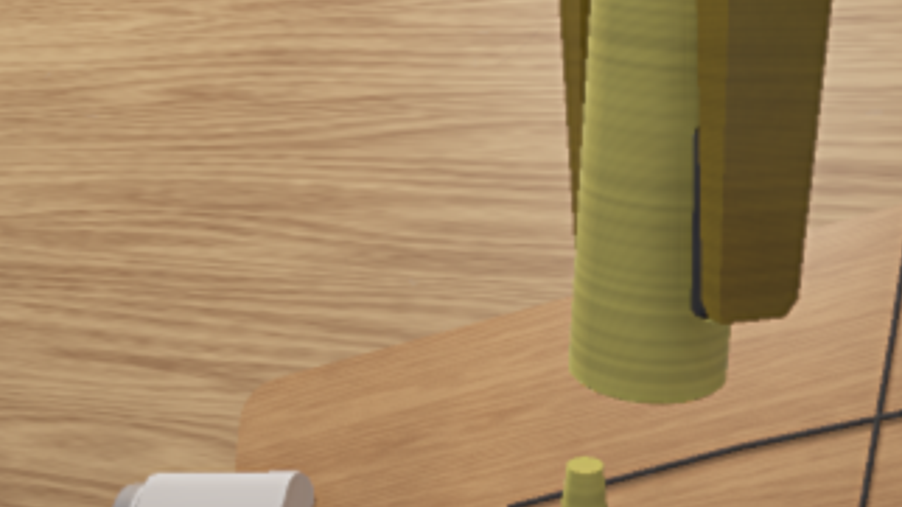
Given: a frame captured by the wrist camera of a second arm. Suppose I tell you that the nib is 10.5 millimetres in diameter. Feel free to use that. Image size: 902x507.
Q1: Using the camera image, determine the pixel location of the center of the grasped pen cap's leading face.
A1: (647, 372)
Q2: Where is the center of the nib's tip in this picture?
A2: (585, 465)
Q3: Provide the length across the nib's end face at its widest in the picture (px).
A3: 36
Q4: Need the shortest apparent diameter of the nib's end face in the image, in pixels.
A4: 16
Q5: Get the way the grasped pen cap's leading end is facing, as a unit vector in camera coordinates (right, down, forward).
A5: [-0.06, 0.98, 0.19]
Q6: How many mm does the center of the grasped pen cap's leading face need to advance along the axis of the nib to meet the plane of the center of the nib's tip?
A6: 7.0 mm
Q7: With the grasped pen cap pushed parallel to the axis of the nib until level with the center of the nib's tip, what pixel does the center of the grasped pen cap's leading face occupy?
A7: (645, 446)
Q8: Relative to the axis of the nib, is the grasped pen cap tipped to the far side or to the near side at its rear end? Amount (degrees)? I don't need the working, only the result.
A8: 1° to the near side
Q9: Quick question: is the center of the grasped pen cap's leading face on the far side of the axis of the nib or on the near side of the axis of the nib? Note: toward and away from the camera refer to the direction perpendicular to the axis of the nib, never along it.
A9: Far side
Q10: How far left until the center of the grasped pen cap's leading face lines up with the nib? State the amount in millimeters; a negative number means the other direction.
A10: +5.3
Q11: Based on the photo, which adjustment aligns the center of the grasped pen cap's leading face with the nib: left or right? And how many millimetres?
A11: 5.3 mm left
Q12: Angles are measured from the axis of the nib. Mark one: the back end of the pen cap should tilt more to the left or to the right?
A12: left
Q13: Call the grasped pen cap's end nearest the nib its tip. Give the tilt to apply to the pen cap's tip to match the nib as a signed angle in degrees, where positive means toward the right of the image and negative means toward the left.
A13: +3°
